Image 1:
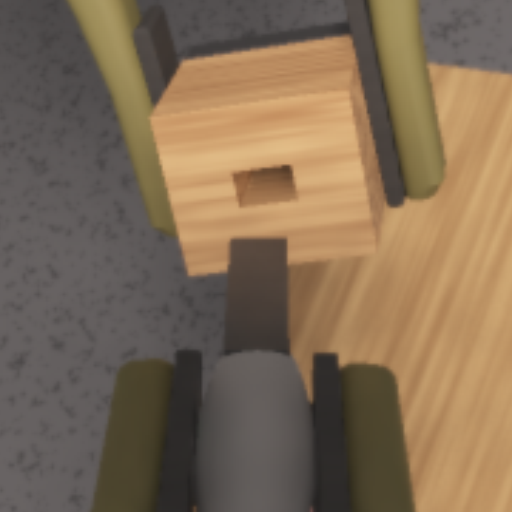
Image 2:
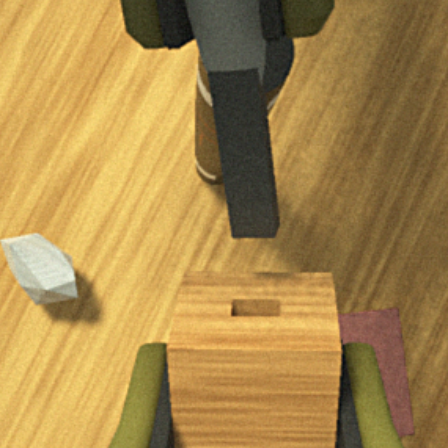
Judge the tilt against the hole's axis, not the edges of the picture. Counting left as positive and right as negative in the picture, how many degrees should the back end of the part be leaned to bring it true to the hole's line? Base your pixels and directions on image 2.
-6.7°
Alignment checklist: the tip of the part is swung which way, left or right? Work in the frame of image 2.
right
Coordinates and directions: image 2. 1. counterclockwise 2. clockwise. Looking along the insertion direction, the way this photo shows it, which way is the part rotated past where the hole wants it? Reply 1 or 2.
2
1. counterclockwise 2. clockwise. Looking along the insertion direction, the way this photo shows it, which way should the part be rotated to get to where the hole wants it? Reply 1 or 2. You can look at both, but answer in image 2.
1
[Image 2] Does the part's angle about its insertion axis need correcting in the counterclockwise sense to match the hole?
Yes.
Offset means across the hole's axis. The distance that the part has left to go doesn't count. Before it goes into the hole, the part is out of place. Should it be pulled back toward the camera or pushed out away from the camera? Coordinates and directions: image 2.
Pulled back
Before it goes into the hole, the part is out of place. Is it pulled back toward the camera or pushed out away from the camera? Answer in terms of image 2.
Pushed out
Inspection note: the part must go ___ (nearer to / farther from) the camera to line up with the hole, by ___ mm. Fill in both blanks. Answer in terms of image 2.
Nearer to, 3 mm
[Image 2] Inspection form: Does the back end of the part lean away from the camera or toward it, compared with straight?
The back end leans 3.4° away from the camera.
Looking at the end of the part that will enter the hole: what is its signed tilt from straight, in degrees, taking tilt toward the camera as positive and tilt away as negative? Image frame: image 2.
3.4°
